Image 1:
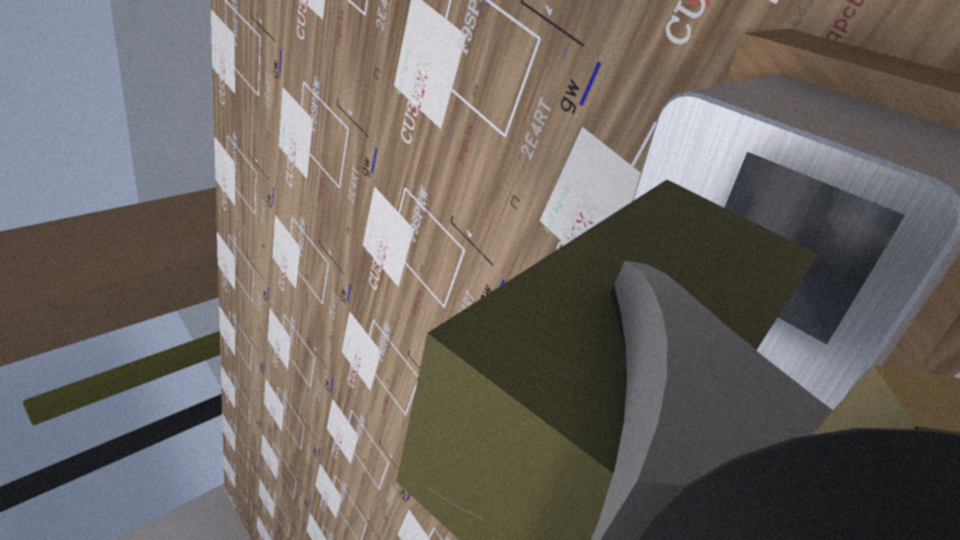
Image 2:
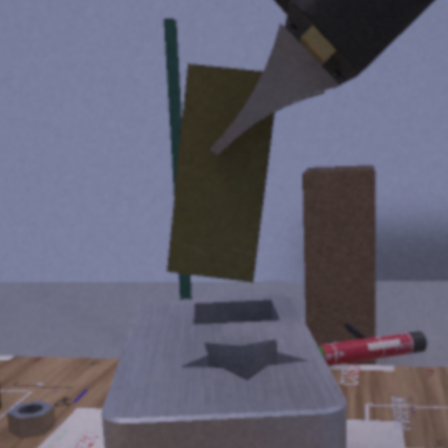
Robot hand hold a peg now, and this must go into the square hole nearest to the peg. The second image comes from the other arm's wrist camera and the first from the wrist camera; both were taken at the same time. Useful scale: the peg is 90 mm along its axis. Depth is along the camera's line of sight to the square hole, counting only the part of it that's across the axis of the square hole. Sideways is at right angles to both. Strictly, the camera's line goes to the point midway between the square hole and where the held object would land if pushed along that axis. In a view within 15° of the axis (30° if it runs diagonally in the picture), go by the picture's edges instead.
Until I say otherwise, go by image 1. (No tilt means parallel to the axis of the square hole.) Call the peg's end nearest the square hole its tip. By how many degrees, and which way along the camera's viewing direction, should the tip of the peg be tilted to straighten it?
5° toward the camera
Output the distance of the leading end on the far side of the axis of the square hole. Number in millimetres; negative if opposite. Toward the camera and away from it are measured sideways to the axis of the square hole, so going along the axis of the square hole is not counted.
+10.8
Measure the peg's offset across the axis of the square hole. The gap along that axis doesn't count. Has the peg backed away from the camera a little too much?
Yes
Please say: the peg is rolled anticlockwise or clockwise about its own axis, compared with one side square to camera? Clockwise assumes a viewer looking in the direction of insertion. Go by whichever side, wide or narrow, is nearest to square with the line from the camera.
anticlockwise
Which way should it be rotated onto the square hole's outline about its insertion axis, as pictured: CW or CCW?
CCW
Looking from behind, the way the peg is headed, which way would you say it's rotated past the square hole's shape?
Clockwise.
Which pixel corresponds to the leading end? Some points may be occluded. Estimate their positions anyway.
(704, 277)
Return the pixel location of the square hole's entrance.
(786, 247)
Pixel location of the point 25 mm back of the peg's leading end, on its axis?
(665, 317)
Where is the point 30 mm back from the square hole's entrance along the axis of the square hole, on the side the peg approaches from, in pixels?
(734, 281)
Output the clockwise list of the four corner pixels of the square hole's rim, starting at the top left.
(747, 151), (905, 215), (826, 344), (697, 272)
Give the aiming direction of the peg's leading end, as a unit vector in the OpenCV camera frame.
[0.62, -0.37, 0.69]
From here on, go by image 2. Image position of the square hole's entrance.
(234, 311)
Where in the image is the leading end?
(213, 269)
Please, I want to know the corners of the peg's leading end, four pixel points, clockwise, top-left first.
(177, 257), (254, 266), (253, 283), (166, 272)
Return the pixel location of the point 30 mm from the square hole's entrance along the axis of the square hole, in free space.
(232, 250)
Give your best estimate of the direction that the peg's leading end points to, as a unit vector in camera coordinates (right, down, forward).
[-0.11, 0.98, 0.19]
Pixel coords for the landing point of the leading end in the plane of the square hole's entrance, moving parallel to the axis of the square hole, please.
(215, 316)
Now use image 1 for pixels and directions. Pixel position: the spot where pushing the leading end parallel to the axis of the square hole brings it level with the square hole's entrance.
(744, 253)
